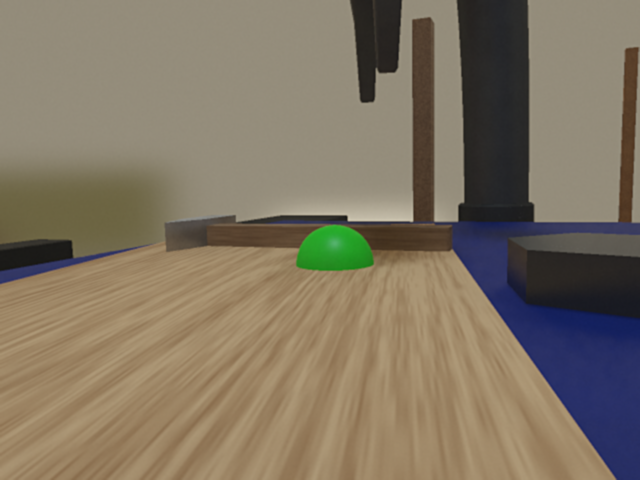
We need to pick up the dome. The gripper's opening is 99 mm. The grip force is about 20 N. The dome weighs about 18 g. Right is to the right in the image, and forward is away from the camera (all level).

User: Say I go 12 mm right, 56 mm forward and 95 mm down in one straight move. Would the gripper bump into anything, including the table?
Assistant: No.
